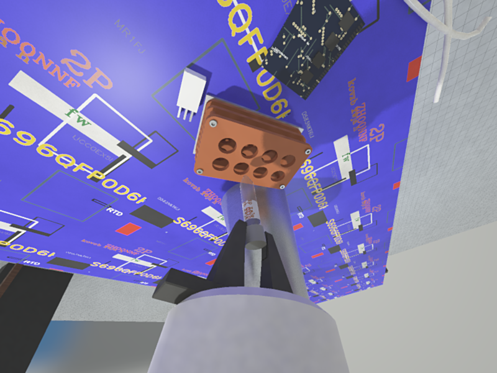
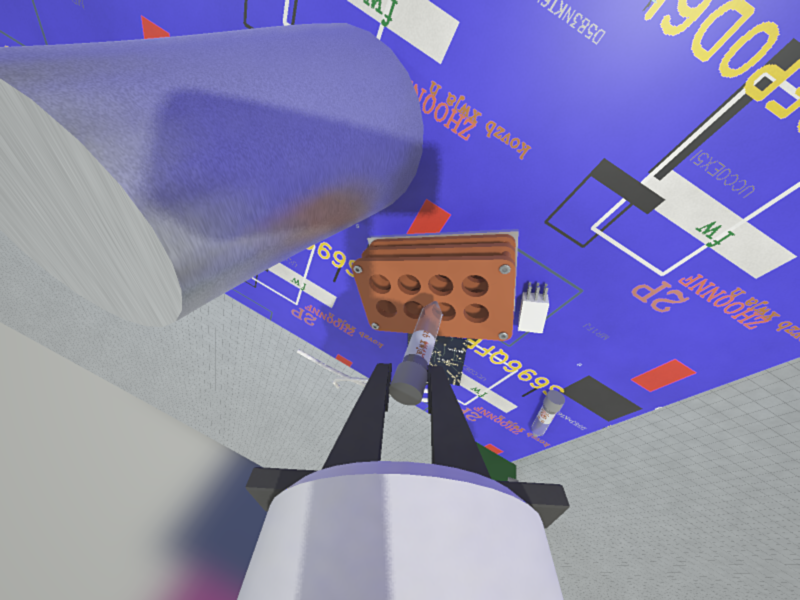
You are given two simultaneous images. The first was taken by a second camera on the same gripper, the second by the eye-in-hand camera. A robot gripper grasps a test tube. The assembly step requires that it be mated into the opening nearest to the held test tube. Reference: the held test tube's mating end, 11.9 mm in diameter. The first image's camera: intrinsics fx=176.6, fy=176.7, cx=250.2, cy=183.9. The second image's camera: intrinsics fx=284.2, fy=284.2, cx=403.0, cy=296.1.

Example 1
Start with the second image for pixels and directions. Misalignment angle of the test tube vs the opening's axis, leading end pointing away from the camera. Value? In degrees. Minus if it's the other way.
3
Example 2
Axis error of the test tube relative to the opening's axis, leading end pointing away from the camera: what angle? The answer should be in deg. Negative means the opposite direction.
3
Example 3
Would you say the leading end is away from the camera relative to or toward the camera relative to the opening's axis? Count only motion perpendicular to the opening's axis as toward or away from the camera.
Away
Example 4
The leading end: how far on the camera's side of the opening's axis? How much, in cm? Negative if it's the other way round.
-0.3
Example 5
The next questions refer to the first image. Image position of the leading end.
[245, 176]
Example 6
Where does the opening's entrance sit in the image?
[241, 168]
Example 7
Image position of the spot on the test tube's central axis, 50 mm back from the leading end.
[252, 224]
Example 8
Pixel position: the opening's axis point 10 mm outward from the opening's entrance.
[242, 175]
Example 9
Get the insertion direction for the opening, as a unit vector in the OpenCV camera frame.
[-0.17, -0.71, 0.68]
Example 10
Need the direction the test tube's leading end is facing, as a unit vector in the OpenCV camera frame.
[-0.12, -0.73, 0.68]
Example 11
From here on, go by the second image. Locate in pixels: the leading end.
[435, 302]
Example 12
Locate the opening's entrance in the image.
[440, 285]
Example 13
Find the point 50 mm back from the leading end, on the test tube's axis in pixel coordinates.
[414, 365]
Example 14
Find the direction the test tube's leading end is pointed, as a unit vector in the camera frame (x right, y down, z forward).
[0.28, -0.55, 0.79]
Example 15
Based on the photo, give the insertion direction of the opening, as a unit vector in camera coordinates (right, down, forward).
[0.30, -0.58, 0.76]
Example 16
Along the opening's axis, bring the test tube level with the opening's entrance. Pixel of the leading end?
[440, 289]
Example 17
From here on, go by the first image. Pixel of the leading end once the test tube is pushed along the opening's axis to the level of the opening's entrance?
[243, 166]
